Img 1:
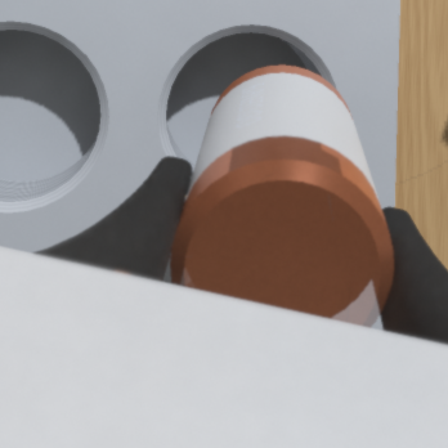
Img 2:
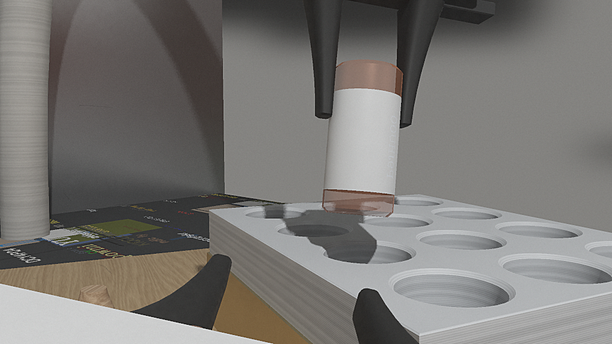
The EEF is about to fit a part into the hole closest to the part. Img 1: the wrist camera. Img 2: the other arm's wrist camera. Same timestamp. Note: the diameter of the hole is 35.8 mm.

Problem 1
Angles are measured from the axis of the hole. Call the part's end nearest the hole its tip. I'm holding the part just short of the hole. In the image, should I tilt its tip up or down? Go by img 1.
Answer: Down
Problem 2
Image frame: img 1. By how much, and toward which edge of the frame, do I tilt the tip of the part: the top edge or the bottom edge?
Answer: 6.5° toward the bottom edge
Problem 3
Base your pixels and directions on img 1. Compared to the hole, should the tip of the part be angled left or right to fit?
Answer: Left.
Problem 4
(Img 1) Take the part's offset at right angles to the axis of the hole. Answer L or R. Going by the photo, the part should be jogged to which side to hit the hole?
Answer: L
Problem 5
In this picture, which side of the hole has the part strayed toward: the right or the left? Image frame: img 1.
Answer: It has strayed toward the right.
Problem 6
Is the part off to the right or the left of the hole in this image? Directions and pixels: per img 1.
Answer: The right
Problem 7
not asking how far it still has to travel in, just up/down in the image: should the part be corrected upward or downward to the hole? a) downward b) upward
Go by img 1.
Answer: b
